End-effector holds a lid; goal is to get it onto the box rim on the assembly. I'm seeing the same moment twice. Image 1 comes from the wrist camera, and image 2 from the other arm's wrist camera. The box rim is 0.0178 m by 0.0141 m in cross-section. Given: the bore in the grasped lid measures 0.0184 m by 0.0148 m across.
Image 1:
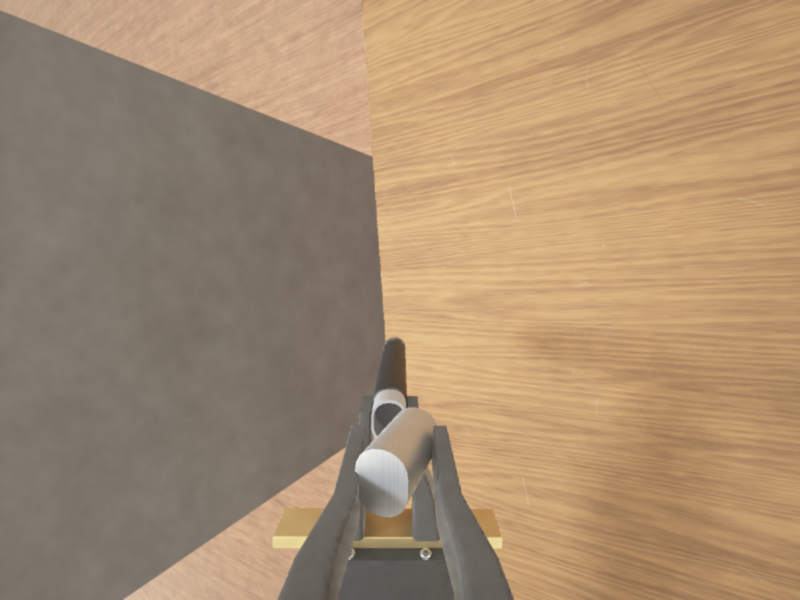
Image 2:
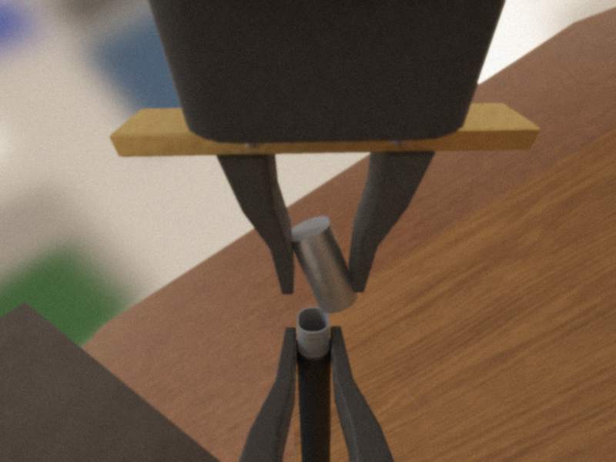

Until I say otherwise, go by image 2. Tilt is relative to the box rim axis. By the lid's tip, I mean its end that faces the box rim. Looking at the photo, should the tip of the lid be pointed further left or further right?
It should be pointed further left.
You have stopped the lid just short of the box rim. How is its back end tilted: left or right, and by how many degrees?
Left, 20°
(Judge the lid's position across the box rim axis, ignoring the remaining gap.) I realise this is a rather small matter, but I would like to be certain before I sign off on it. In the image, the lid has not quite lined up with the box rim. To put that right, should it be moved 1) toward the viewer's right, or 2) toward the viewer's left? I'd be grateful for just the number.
2
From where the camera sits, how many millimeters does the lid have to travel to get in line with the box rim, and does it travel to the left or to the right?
10.7 mm, to the left
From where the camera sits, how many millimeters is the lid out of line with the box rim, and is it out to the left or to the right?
10.7 mm, to the right
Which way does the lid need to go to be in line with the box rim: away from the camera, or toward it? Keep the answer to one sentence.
It needs to go toward the camera.
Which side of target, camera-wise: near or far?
Far.
